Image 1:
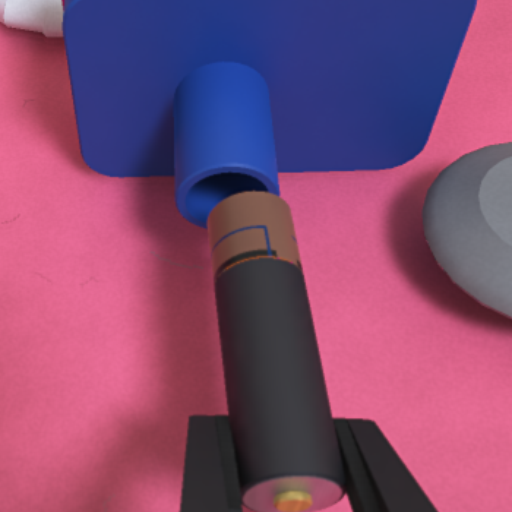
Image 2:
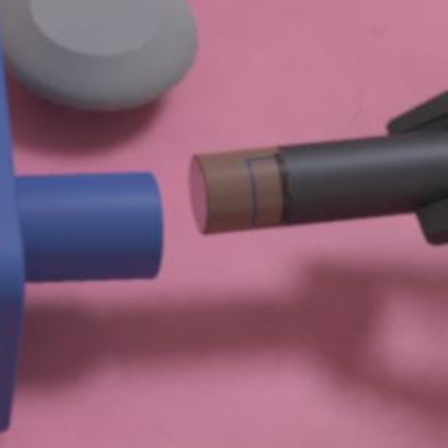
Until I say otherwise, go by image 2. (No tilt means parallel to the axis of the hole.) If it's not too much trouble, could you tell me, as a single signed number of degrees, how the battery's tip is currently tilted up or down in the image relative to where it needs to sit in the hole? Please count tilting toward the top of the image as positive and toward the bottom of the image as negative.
-4°

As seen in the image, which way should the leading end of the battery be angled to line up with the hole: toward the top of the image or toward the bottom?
top

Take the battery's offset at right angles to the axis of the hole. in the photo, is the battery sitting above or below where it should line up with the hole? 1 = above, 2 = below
1

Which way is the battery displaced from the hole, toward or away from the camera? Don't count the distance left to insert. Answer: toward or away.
toward

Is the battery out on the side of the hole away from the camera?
No
